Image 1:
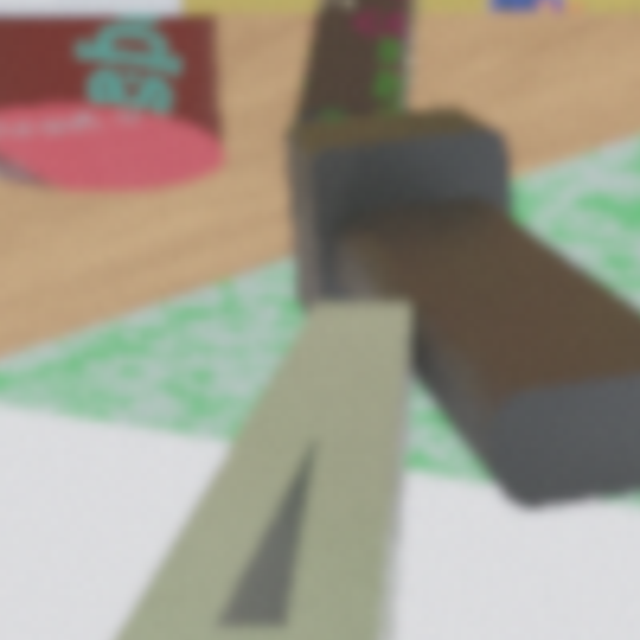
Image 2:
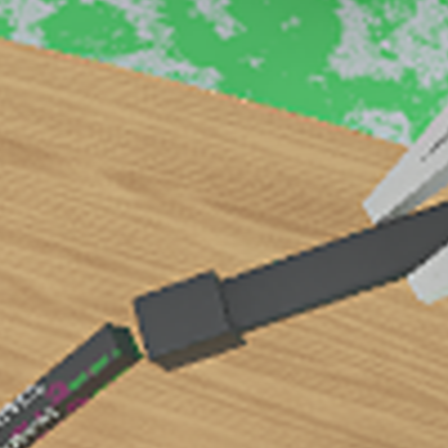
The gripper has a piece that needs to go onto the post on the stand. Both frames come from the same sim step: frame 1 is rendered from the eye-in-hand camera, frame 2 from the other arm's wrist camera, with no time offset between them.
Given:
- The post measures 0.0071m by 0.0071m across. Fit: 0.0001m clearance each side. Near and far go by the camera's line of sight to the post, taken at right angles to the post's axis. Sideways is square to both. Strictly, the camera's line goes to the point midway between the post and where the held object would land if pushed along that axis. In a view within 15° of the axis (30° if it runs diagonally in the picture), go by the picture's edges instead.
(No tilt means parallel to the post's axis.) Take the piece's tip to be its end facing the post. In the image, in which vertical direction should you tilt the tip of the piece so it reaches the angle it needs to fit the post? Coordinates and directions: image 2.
Down
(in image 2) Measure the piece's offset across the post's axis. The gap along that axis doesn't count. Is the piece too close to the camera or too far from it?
Too close
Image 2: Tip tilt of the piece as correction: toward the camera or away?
As correction, the tip should be tilted 11° away from the camera.
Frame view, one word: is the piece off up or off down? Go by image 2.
down
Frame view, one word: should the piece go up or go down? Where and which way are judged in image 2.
up
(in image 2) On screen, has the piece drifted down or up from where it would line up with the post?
Down
